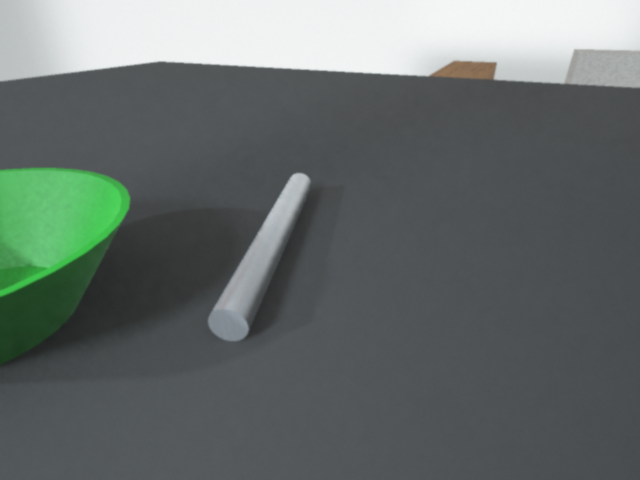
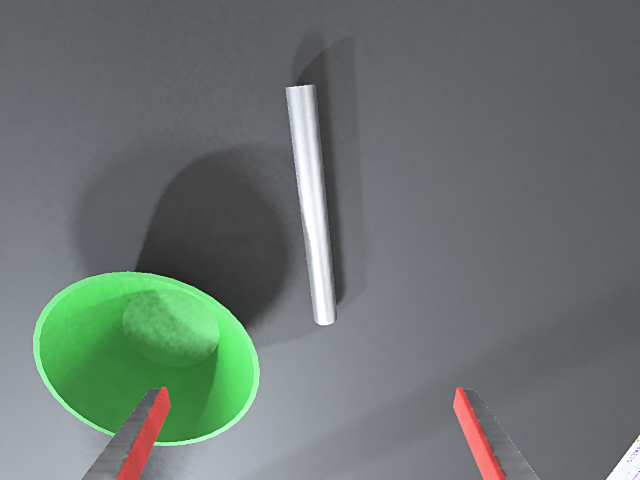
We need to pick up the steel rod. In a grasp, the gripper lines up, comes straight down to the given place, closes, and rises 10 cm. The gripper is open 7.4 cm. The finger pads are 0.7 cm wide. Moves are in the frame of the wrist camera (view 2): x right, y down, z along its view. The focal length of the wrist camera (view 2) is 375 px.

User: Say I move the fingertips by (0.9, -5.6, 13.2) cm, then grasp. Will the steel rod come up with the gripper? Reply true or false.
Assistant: false

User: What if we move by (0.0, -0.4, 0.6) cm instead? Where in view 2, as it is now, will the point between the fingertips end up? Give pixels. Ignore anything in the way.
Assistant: (313, 373)
